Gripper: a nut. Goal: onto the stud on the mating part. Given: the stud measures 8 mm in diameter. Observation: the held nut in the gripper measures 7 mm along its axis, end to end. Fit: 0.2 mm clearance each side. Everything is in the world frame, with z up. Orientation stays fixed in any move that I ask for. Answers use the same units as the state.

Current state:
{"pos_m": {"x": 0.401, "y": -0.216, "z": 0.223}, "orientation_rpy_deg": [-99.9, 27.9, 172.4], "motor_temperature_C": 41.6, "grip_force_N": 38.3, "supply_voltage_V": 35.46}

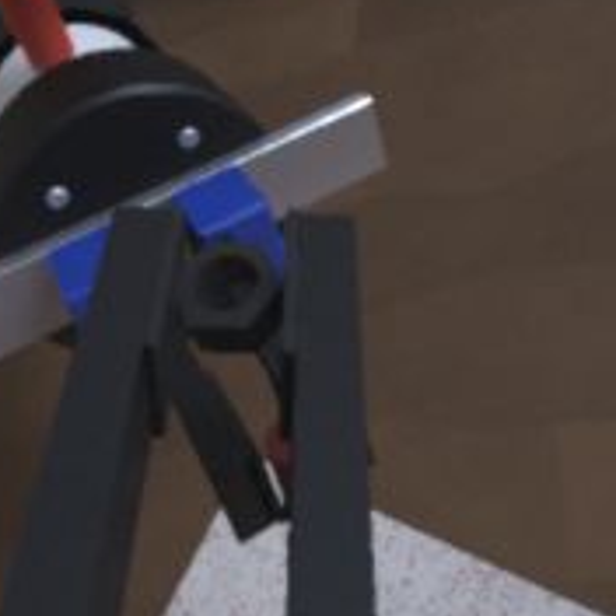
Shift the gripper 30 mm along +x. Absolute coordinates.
{"x": 0.431, "y": -0.216, "z": 0.223}

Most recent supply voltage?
35.46 V
